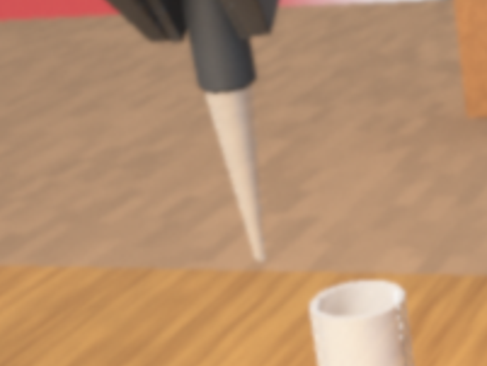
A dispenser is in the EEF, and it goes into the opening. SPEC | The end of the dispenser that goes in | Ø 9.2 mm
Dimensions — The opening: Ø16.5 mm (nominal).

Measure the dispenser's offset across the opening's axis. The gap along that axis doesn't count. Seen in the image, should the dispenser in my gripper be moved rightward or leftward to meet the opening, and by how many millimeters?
Rightward, 18.1 mm
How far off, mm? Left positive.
18.1 mm
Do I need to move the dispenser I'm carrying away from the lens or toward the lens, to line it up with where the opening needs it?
I need to move it toward the lens.
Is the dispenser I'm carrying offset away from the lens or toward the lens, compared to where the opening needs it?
It's offset away from the lens.
